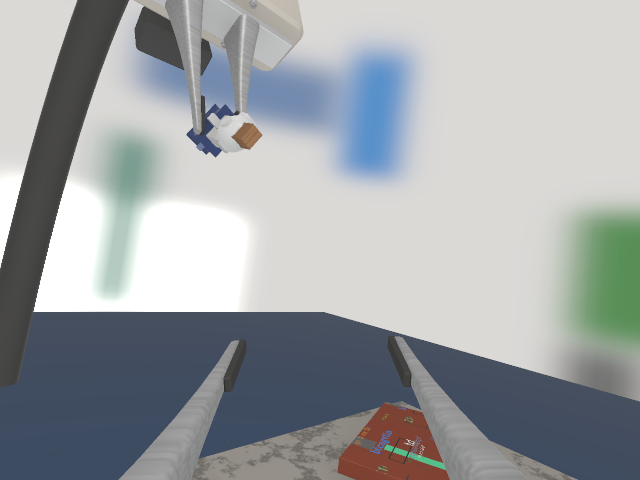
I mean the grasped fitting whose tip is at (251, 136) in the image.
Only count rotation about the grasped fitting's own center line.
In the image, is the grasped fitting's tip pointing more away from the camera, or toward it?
toward
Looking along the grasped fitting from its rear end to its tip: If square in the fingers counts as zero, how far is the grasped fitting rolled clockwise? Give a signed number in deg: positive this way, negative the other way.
-27.0
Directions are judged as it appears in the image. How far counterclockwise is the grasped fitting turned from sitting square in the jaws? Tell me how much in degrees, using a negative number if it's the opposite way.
-27.0
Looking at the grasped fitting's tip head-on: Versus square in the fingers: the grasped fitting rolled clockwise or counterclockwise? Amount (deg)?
clockwise, 27.0 degrees
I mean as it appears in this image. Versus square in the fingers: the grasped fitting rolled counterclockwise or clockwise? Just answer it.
clockwise
